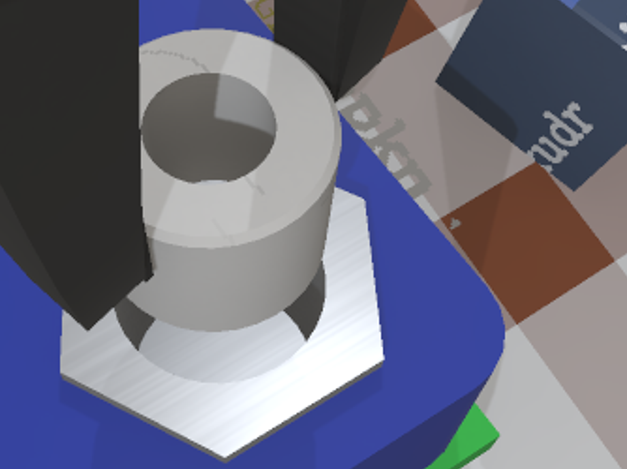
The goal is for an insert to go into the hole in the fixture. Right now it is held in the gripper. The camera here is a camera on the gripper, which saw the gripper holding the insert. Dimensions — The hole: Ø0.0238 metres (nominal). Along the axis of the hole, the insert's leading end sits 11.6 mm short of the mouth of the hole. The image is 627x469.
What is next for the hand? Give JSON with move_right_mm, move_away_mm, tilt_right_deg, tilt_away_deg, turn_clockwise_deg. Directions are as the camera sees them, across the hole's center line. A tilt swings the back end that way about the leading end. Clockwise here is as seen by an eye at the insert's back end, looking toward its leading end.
{"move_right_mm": 0.2, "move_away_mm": -0.2, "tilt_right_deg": 0, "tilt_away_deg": 0, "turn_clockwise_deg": 0}
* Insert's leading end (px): (213, 228)
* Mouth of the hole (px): (218, 282)
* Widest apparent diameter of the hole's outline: 214 px
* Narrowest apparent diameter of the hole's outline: 191 px
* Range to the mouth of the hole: 10.8 cm
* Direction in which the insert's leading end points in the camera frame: [0.02, 0.47, 0.88]
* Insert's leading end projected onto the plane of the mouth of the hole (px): (216, 280)
